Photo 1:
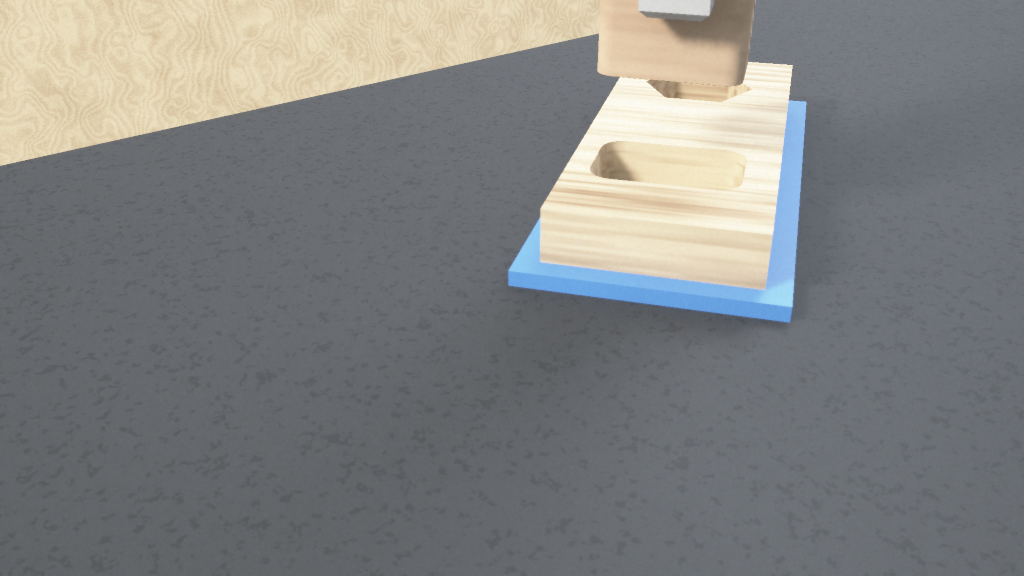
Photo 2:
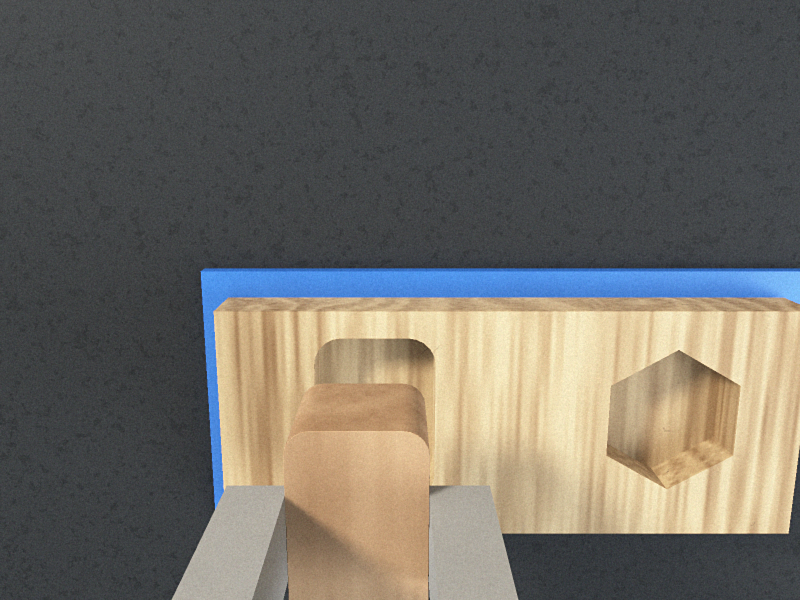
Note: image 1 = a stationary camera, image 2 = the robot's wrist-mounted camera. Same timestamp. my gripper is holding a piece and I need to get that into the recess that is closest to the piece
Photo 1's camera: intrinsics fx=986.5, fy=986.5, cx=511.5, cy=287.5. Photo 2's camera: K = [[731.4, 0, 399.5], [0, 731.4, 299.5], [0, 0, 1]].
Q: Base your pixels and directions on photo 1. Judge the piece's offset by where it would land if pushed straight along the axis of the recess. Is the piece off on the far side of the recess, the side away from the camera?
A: No
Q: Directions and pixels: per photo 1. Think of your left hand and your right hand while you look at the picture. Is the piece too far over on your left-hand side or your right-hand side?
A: It's too far over on the left-hand side.
